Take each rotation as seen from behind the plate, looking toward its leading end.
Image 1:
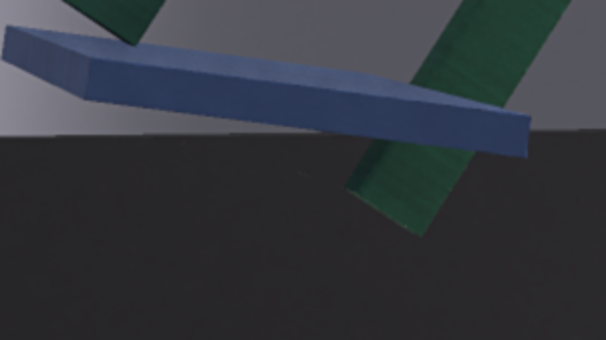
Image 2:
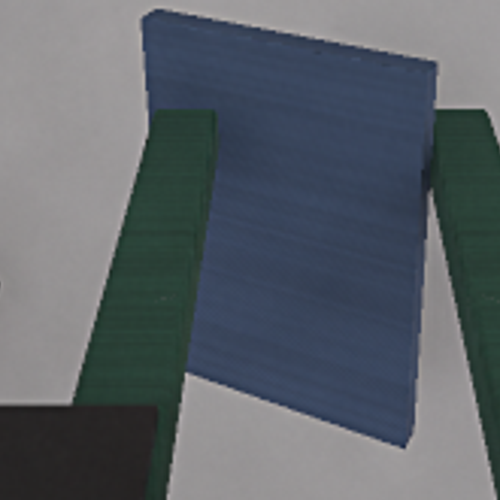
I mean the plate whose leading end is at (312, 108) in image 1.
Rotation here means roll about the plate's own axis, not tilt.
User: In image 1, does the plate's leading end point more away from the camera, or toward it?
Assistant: toward

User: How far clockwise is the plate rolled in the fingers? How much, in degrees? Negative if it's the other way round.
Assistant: 26

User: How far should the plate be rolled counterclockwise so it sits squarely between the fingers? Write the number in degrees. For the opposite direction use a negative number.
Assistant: 26
